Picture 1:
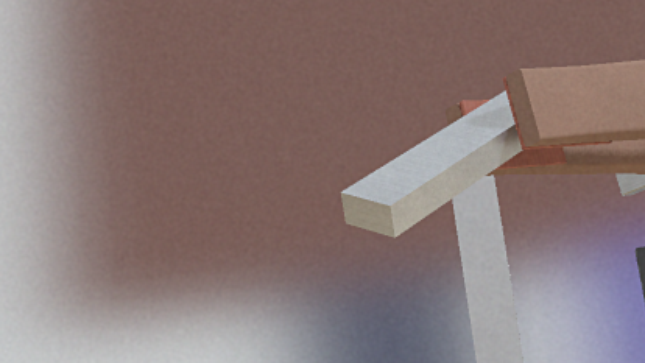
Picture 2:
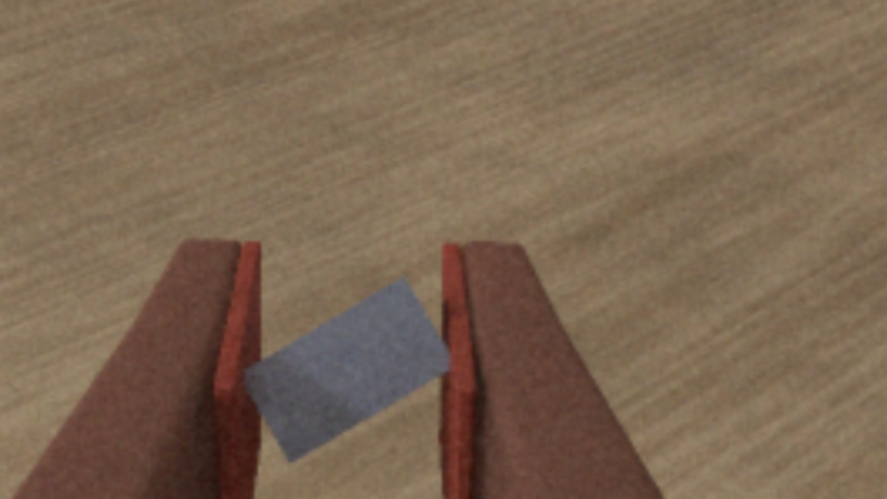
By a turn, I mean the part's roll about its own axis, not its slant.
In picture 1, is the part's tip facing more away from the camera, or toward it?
toward

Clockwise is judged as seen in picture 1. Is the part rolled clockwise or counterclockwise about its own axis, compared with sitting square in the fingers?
clockwise

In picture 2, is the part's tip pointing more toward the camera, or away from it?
away

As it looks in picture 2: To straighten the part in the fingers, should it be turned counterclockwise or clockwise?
clockwise
